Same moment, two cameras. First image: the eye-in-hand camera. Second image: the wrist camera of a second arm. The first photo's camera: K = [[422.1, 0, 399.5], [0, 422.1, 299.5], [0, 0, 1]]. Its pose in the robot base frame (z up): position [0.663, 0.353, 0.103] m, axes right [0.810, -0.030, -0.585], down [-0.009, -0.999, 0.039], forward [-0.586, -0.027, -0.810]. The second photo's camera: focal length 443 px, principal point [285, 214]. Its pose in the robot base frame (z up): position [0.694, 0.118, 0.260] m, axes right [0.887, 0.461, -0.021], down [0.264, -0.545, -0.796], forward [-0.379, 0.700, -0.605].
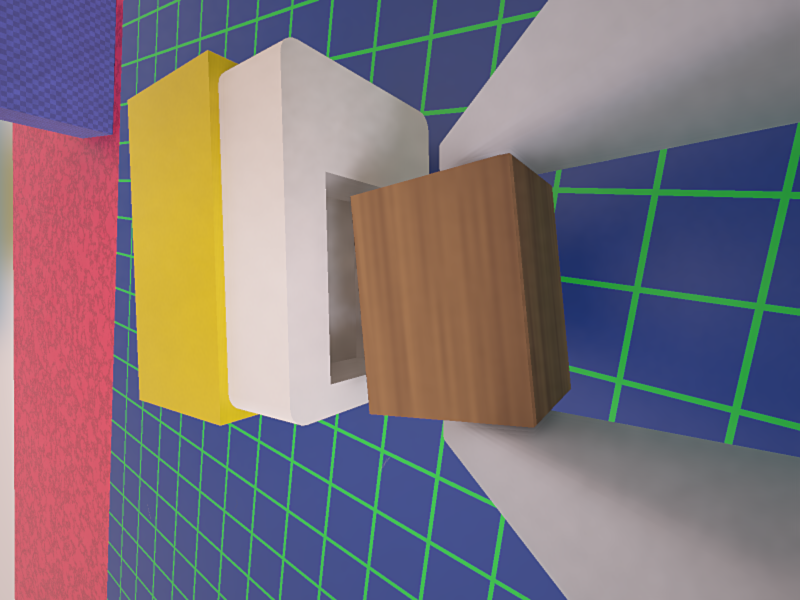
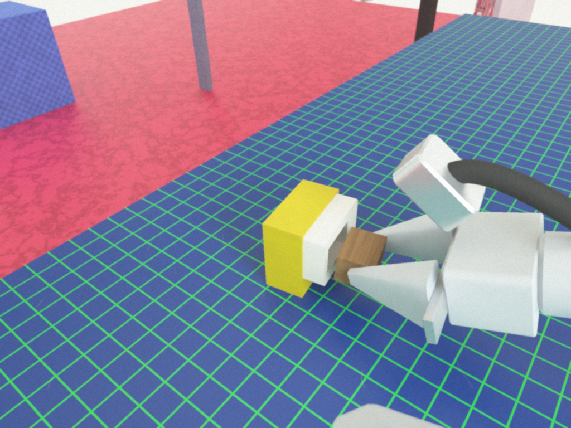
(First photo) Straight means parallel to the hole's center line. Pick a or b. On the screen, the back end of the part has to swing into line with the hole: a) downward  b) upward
a
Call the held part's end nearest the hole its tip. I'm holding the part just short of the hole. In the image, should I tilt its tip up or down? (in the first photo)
Up
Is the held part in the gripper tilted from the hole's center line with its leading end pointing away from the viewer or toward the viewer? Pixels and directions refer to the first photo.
toward
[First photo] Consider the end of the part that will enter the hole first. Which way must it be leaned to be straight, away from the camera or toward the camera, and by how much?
Away from the camera, 3°
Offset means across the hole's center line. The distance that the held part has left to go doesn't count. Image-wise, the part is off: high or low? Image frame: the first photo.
Low
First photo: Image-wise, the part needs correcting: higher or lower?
Higher
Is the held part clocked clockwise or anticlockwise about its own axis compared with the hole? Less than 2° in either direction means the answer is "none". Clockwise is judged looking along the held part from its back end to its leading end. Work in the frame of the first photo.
none
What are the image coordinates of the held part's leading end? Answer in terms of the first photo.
[396, 302]
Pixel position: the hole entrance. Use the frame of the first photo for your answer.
[371, 279]
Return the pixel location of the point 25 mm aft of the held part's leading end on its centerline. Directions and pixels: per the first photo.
[530, 289]
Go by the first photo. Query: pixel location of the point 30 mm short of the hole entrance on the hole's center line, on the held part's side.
[521, 274]
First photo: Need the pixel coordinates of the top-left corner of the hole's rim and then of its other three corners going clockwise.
[325, 171], [403, 193], [406, 363], [330, 384]
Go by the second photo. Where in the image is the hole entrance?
[337, 246]
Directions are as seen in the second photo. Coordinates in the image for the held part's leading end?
[342, 252]
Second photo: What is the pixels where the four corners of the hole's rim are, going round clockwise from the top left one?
[347, 220], [346, 243], [327, 273], [328, 249]
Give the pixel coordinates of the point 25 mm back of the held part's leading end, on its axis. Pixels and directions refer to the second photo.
[375, 262]
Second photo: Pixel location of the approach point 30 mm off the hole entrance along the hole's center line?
[376, 258]
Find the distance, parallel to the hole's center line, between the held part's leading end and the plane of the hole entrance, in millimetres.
5.9 mm
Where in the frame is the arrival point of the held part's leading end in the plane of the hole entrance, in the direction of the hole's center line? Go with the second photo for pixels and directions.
[335, 250]
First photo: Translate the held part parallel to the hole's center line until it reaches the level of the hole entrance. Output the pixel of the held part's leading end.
[372, 301]
